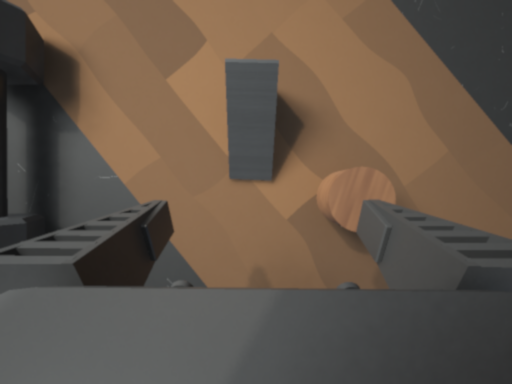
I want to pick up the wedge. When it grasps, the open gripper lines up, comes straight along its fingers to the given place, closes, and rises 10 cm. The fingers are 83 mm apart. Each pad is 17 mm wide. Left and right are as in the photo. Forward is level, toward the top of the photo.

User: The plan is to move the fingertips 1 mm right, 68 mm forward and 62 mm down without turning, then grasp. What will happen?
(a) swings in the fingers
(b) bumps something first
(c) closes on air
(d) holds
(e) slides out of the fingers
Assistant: d

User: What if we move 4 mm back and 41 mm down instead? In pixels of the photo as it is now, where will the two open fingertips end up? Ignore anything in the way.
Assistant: (198, 214) and (330, 214)

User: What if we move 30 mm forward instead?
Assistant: (171, 150) and (359, 148)

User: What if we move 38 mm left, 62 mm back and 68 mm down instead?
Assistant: (160, 285) and (268, 286)

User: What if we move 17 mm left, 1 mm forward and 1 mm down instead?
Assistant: (134, 213) and (318, 213)

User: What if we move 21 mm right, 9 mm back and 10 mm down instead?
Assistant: (222, 231) and (394, 231)

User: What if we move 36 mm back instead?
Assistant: (171, 296) and (358, 298)

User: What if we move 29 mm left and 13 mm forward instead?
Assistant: (107, 188) and (291, 187)

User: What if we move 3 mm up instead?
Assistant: (167, 217) and (361, 217)
